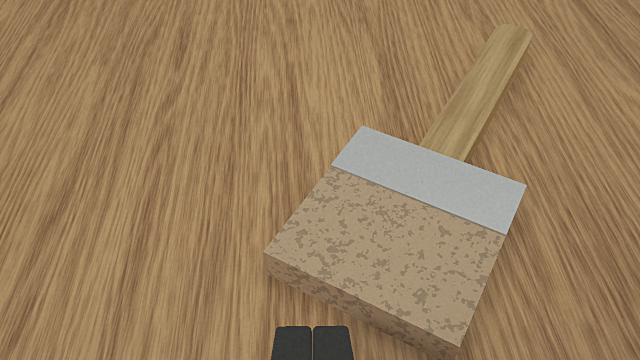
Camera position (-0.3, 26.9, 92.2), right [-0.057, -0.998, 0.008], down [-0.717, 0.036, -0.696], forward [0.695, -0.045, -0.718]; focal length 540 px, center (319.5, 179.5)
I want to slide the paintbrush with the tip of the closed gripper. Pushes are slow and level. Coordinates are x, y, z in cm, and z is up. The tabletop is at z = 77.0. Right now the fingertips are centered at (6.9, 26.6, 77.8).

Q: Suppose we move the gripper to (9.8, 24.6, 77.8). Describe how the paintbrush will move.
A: It slides along with almost no turn.

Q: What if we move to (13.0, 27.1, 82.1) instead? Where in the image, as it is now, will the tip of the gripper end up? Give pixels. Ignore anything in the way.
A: (287, 100)
